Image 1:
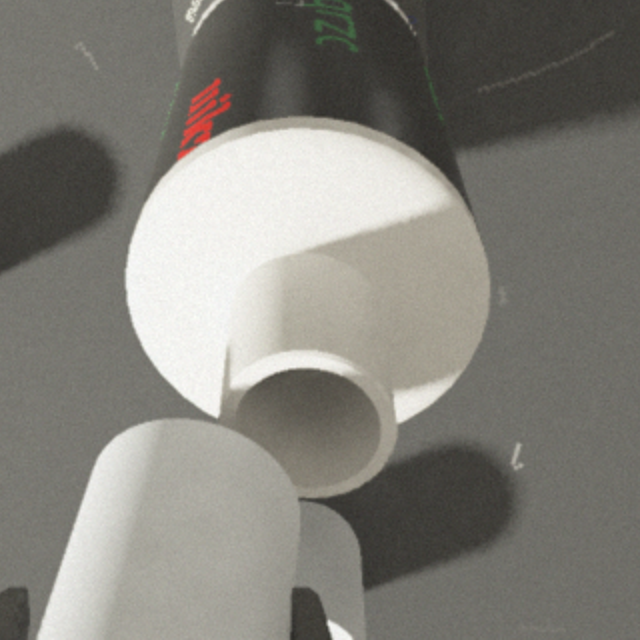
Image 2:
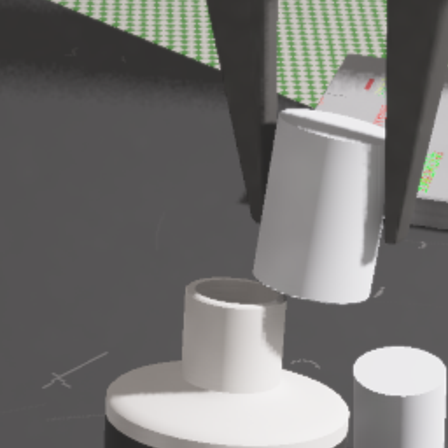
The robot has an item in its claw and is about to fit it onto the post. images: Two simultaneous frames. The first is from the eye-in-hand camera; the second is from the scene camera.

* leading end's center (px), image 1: (195, 500)
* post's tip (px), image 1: (307, 428)
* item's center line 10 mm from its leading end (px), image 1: (174, 598)
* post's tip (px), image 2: (236, 291)
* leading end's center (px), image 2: (311, 284)
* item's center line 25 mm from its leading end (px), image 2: (335, 149)
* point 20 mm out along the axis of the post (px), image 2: (243, 181)
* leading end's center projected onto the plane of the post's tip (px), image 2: (310, 296)
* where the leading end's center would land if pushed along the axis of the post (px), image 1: (197, 482)
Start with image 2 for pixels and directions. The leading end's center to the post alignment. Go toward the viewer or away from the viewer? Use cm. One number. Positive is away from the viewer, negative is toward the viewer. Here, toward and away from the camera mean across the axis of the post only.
-0.2
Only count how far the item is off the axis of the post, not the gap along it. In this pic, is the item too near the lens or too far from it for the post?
Too far
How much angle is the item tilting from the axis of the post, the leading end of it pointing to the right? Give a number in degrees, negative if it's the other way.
-5
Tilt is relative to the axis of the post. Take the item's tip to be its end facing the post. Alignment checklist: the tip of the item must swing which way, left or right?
right
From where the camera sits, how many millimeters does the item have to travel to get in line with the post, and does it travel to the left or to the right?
13 mm, to the left
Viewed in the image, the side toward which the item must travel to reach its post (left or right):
Left
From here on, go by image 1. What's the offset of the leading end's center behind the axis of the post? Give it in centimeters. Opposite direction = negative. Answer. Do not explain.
0.8
